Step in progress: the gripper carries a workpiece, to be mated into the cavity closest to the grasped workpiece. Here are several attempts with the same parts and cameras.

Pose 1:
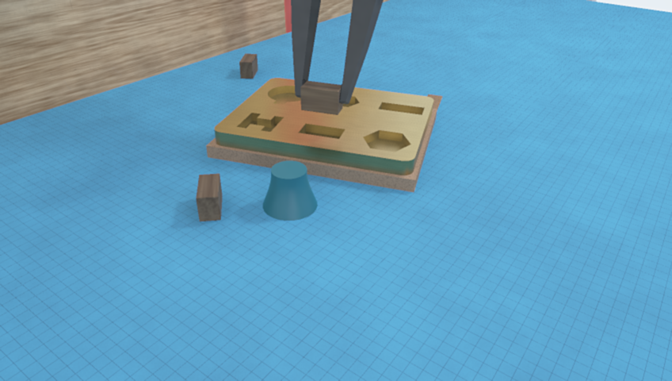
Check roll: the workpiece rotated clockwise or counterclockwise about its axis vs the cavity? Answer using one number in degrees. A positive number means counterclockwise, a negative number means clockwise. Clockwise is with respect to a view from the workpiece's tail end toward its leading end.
0
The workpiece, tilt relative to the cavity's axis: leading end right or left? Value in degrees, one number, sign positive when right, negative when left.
0
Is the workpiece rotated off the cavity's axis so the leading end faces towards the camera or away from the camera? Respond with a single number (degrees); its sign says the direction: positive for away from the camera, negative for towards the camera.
0
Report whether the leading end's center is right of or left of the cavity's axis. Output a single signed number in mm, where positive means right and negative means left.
0

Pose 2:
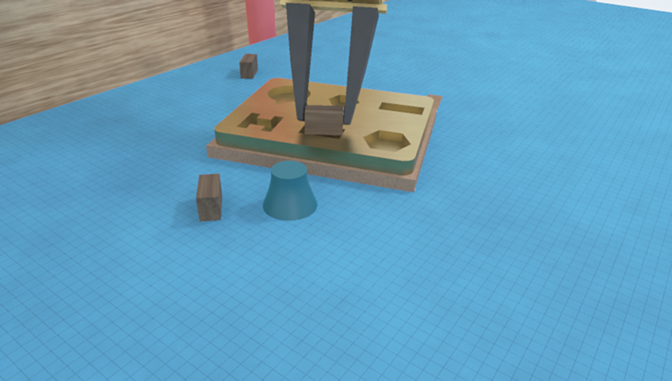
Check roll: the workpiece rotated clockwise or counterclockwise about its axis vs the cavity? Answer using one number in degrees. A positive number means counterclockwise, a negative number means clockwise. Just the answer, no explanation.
15
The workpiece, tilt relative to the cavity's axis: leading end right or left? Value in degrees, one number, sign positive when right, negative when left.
0
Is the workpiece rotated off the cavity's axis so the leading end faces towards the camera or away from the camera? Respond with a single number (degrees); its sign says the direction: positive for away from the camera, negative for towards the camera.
0
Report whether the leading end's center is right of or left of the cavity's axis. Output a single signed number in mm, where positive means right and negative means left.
2

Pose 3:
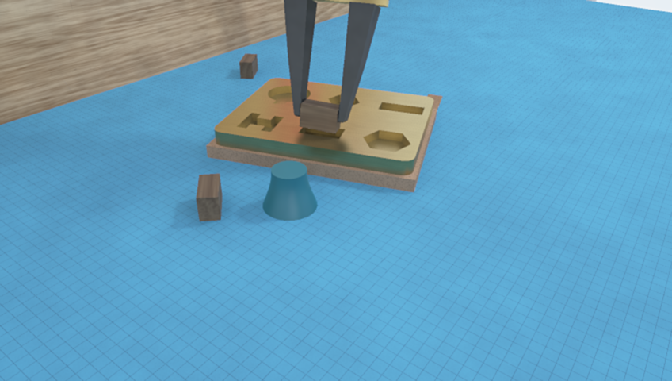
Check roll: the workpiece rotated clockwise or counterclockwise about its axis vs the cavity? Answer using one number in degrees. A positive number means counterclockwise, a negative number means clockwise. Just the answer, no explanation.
0
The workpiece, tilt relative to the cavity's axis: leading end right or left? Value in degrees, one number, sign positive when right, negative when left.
-5
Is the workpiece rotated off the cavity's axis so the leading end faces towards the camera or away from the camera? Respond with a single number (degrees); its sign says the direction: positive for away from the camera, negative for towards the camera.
-5
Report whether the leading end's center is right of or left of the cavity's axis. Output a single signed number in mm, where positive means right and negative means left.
-2

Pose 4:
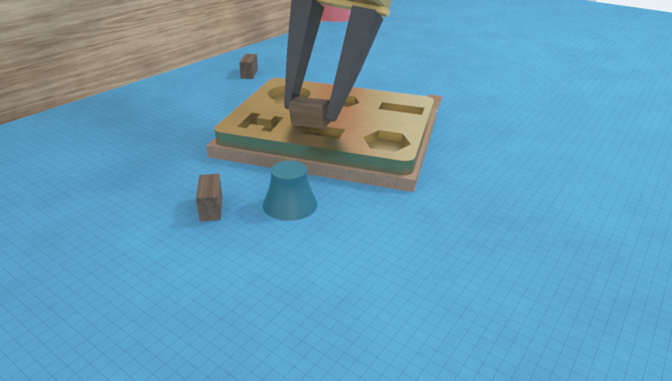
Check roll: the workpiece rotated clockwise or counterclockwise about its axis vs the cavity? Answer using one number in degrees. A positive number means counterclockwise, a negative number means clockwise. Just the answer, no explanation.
-9
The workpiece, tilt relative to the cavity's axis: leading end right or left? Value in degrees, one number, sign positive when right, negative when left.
6
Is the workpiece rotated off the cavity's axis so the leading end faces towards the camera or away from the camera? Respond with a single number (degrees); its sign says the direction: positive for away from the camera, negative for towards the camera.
-2
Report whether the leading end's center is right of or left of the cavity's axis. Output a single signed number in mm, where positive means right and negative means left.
-11

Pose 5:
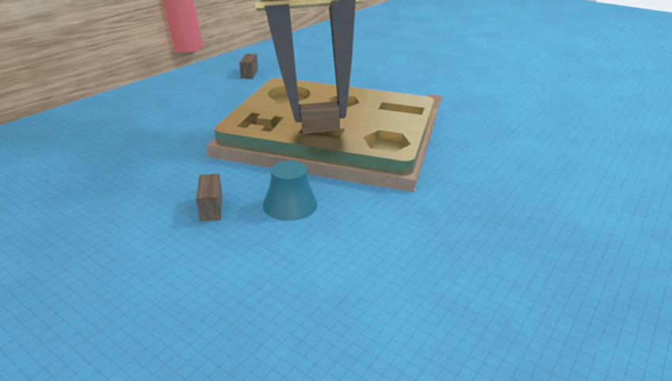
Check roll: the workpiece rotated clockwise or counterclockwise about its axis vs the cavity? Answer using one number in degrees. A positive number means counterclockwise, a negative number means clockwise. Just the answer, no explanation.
23
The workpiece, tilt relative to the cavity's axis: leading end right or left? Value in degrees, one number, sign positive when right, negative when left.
4
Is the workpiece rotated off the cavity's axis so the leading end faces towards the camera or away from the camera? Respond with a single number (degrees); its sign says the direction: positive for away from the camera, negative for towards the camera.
2
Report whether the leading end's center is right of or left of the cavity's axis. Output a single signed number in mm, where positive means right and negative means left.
-1

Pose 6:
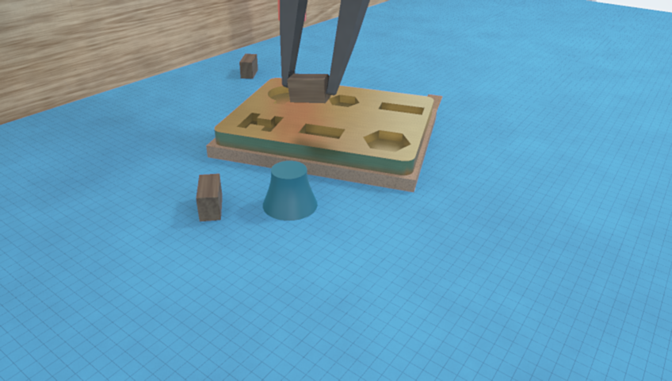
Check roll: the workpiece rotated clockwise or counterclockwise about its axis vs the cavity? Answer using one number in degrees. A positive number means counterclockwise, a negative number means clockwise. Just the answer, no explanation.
0
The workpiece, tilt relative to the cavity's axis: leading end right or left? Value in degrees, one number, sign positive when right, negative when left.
6
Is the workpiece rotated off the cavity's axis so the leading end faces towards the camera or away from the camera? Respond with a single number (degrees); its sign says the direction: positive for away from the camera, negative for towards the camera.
-2
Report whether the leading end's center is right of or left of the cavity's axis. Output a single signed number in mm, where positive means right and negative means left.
-11

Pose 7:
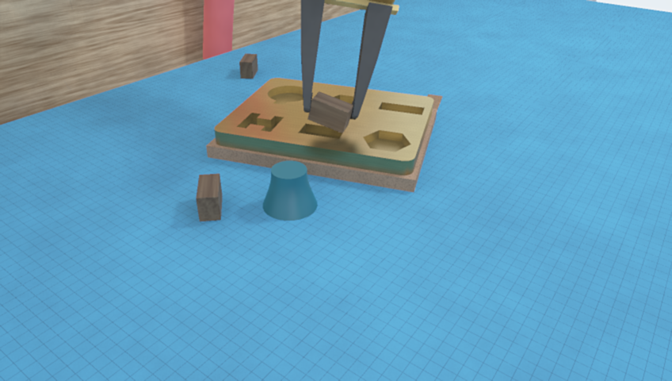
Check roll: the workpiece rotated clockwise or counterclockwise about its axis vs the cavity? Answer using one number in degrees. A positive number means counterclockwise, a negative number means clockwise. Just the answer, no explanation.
-2
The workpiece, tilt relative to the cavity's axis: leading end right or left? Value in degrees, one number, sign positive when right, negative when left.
-12
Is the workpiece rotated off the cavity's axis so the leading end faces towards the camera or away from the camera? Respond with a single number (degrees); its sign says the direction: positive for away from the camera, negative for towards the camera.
7
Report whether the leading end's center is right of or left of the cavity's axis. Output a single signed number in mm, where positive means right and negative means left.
6

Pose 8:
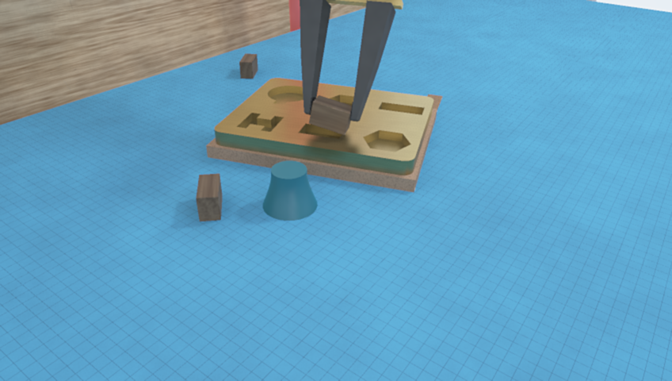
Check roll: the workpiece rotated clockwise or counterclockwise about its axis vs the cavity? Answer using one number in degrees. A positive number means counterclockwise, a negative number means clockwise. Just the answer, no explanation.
0
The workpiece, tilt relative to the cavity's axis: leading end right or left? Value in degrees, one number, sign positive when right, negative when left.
-10
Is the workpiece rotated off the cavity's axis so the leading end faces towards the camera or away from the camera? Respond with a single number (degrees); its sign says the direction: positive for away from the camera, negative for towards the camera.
3
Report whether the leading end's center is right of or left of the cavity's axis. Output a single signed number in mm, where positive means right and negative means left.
7
